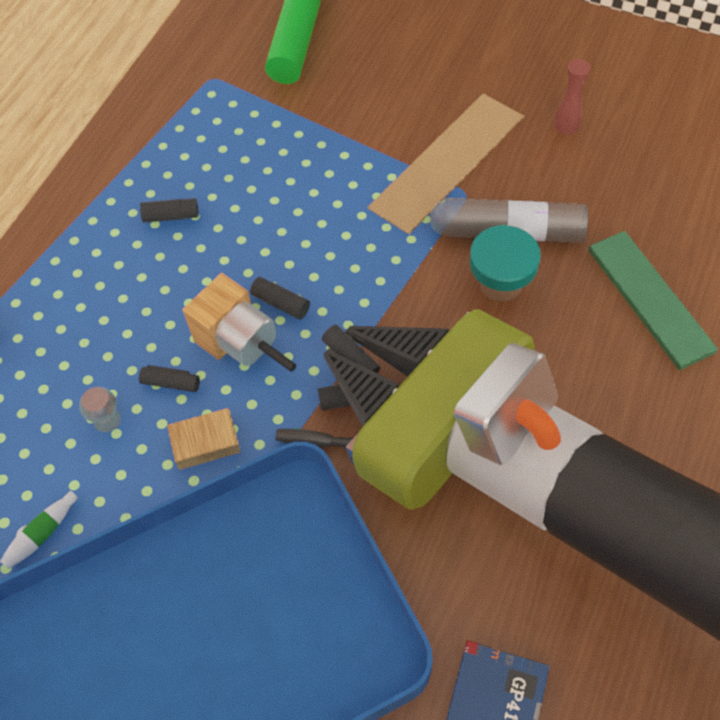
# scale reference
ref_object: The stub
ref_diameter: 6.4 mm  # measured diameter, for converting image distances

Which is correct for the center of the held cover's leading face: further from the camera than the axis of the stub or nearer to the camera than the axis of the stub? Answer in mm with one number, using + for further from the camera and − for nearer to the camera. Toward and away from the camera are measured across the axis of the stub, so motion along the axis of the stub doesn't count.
1.9
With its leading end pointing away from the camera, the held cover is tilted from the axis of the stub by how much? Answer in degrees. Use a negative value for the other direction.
-3
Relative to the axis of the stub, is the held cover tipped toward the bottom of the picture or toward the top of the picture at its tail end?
Down
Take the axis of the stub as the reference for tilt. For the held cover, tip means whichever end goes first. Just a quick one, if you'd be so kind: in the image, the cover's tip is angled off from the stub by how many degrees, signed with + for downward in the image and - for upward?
-9°
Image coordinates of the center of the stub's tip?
(294, 368)
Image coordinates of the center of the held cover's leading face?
(329, 332)
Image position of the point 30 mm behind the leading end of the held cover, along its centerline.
(360, 363)
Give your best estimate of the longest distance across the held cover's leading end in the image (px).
22 px
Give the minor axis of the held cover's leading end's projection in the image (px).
7 px
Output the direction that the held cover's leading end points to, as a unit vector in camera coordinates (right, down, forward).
[-0.68, -0.67, 0.29]
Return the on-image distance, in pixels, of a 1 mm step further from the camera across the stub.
0.6
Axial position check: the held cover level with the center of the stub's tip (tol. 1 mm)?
No
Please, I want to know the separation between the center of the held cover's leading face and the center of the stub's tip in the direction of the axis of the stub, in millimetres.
4.7 mm
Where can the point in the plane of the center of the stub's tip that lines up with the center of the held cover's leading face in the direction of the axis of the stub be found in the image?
(323, 328)
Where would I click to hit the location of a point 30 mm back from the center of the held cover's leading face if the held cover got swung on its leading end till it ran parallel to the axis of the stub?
(364, 357)
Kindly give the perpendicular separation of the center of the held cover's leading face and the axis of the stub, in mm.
32.7 mm
